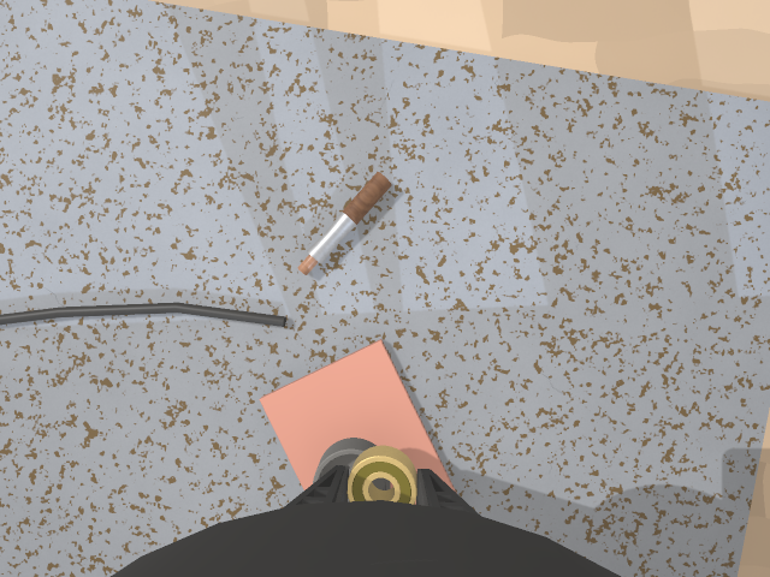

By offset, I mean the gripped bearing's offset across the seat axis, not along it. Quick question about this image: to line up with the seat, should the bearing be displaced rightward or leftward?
It should be displaced leftward.
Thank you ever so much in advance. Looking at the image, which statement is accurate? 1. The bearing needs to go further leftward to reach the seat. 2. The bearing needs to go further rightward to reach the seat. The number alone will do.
1
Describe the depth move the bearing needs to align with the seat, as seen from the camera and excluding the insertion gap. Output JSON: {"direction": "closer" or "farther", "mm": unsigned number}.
{"direction": "farther", "mm": 5.6}
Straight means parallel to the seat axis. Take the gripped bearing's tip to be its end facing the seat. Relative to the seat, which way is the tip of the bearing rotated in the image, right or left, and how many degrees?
Right, 5 degrees
